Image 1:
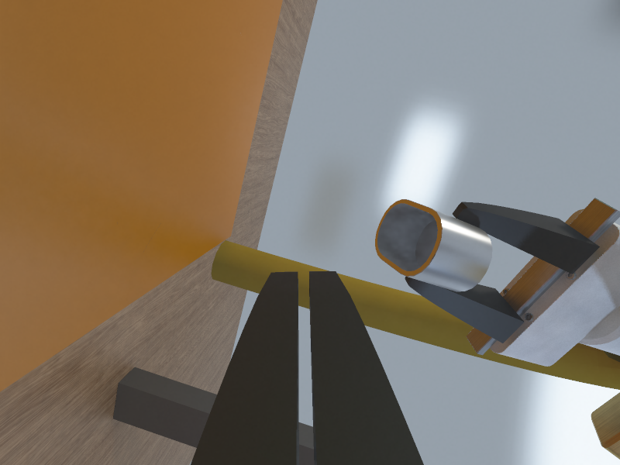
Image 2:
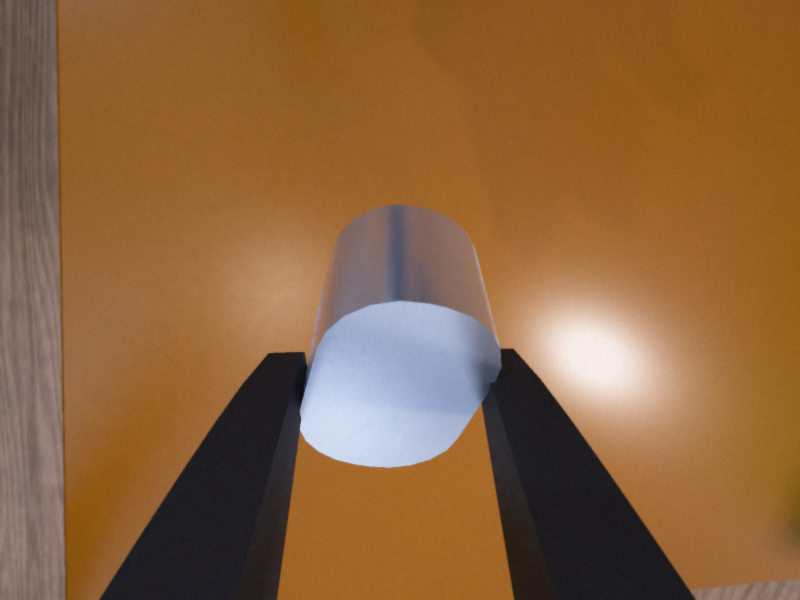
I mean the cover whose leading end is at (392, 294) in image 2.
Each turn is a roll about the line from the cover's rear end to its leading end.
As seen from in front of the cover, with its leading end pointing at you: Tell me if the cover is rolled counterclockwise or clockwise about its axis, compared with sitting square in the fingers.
Counterclockwise
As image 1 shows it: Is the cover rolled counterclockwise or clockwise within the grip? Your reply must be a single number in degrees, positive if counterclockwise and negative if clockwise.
17.0
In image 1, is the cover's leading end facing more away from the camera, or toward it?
Toward
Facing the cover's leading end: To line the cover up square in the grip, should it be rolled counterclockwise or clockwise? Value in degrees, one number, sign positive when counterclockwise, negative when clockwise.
-17.0
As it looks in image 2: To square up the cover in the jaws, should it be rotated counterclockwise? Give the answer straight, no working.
Yes
